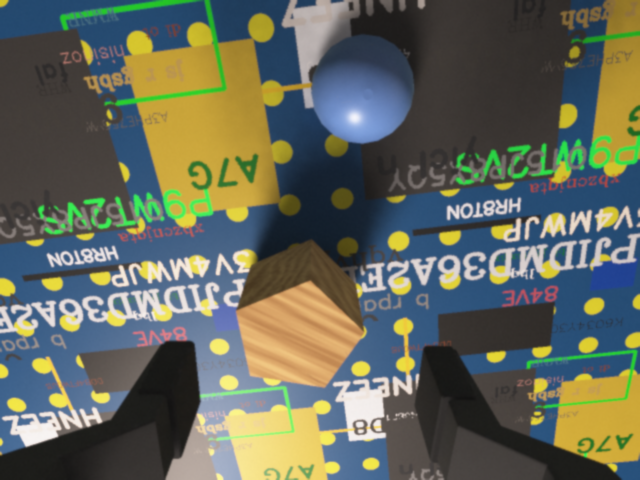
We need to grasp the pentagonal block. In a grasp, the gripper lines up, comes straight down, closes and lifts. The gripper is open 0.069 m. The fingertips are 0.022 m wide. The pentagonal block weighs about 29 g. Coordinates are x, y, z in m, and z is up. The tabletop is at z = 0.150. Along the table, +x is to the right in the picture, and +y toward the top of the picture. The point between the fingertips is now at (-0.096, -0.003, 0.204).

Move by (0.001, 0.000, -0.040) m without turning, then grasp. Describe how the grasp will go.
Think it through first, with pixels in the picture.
Open fingertips: (227, 305) and (398, 309)
Their height above the table: 0.014 m
Way in: clear.
The fingers overlap it by 0.022 m from their tips.
Width at the pads: 0.043 m
Once gripped, the pads press on it head-on.
Weight: about 29 g
Center of mass: (299, 311), 0.002 m horizontally from the middle of where it's gripped
The pads can hold that.
Answer: It's held firmly, and lifts cleanly.

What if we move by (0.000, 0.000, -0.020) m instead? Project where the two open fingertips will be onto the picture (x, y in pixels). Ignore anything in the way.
(213, 334) and (405, 338)

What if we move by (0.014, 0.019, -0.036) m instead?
(254, 266) and (437, 271)
